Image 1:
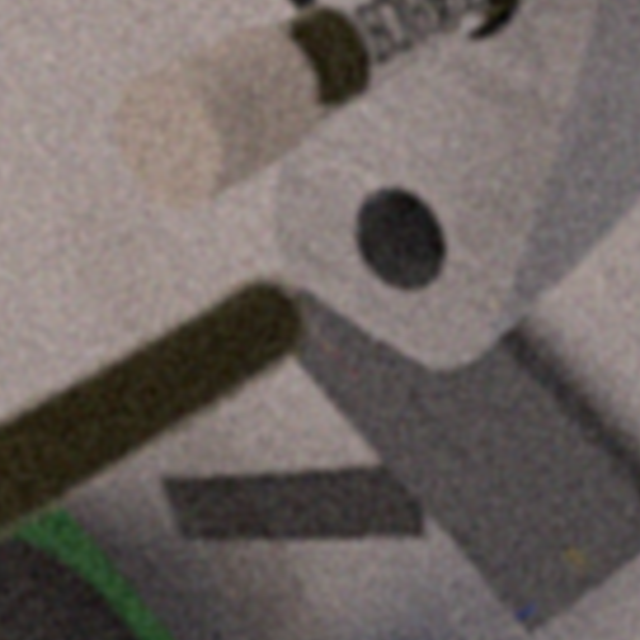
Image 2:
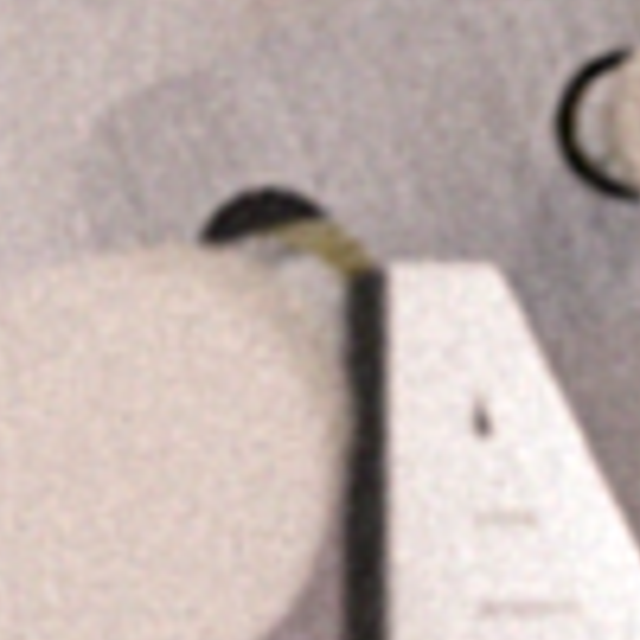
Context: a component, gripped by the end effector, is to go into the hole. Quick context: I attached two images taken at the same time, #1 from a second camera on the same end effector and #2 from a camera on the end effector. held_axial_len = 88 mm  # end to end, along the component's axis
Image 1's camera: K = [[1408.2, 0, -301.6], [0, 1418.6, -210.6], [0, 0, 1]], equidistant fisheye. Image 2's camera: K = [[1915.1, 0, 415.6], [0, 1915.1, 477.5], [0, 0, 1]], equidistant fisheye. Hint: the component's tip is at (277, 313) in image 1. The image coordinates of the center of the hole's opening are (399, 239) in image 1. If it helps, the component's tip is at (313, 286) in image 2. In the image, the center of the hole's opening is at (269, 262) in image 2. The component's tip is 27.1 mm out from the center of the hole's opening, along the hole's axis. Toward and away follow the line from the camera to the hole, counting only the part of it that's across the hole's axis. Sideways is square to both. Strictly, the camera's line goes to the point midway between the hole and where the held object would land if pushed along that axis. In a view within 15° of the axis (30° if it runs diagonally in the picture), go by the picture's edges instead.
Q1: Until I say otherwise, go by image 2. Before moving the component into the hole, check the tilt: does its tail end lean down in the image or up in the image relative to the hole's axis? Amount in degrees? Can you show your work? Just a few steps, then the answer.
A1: Leading end at (313, 286)
50 mm back along its center line: (246, 350)
If it were straight, that would be at (252, 370)
The difference has a component of 19.7 px up in the image
At about 21.46 px/mm, that's 19.7 / 21.46 = 0.9 mm
Its tail end leans asin(0.9 / 50) = 1° that way, so its leading end points down in the image
Answer: Up, 1°
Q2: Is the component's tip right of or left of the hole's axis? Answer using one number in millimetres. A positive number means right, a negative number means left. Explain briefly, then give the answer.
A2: Leading end at (313, 286), hole at (269, 262)
Gap along the axis ≈ 27.1 mm
Pushed straight in, it lands at (331, 262)
Its miss has a component of 61.6 px right
Scale that way ≈ 11.57 px/mm
Offset = 61.6 / 11.57 = 5.3 mm
Answer: 5.3
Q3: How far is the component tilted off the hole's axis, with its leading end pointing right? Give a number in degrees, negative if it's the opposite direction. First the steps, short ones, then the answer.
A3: Leading end at (313, 286)
50 mm back along its center line: (246, 350)
If it were straight, that would be at (252, 370)
The difference has a component of 5.7 px left
At about 21.5 px/mm, that's 5.7 / 21.5 = 0.3 mm
Its tail end leans asin(0.3 / 50) = 0° that way
Answer: 0
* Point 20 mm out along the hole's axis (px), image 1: (295, 313)
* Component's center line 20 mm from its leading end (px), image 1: (138, 398)
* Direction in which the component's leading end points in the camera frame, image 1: [0.87, -0.17, 0.46]
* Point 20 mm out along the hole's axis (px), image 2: (248, 279)
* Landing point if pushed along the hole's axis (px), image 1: (422, 211)
